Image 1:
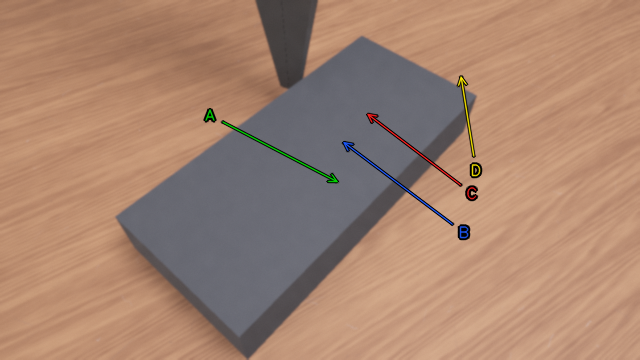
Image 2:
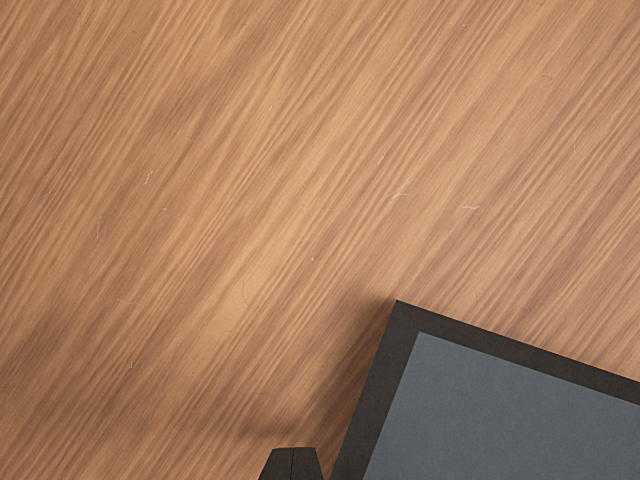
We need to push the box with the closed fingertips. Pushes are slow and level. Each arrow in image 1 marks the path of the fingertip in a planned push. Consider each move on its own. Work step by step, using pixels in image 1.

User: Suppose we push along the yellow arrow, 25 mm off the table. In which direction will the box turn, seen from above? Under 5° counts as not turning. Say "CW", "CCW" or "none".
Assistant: Center of mass: [315, 167]
Path: [473, 156] to [461, 77]
Looking along the push, its line passes 89 mm right of the center of mass.
Pushing on the right turns it counterclockwise.
Answer: CCW

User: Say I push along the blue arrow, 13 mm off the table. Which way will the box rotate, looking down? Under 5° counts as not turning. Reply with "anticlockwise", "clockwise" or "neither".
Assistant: Center of mass: [315, 167]
Path: [452, 224] to [344, 142]
Looking along the push, its line passes 28 mm right of the center of mass.
Pushing on the right turns it counterclockwise.
Answer: anticlockwise
